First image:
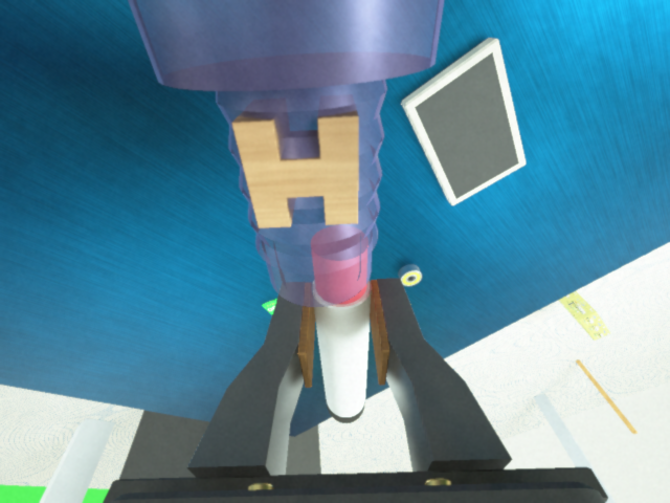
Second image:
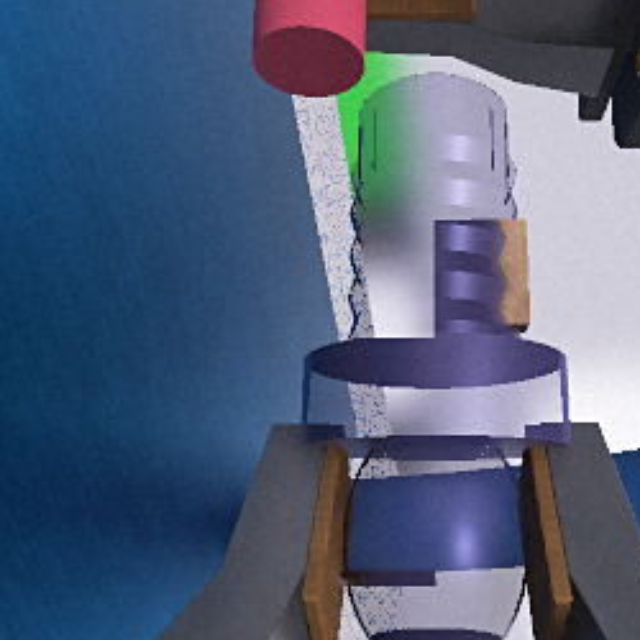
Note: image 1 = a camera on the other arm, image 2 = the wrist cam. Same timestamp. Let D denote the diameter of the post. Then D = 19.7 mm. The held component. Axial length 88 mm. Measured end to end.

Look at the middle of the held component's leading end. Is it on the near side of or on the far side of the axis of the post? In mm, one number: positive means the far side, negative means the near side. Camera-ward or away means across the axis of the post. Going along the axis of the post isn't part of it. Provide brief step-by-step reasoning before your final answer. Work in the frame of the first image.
The first image: leading end at (320, 269), post at (339, 241)
The second image: leading end at (432, 117), post at (309, 64)
Let g be the gap along the axis, d the offset away from the first image's camera, and s the offset to the right in the first image
s ≈ -6.1 mm
In the first image it looks -7.0 mm out along the axis: 0.79 g + 0.61 d + 0.02 s = -7.0
In the second image it looks 22.2 mm across the axis (right is positive): -0.97 d - 0.23 s = 22.2
Solving: g = 7.8 mm, d = -21.4 mm
Answer: -21.4
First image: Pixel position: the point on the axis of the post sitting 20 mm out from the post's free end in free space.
(337, 187)
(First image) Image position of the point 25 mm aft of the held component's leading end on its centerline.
(311, 180)
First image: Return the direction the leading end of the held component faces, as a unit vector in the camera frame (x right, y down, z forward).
[0.04, 0.78, 0.63]
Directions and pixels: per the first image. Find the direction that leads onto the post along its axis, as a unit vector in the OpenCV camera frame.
[0.04, 0.77, 0.63]
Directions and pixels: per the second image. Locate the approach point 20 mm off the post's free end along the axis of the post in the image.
(305, 168)
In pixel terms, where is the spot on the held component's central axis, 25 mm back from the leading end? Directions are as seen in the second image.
(433, 248)
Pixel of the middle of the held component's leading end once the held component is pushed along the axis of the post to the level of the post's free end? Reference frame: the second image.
(432, 79)
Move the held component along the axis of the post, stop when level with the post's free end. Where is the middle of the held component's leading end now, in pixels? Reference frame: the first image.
(322, 289)
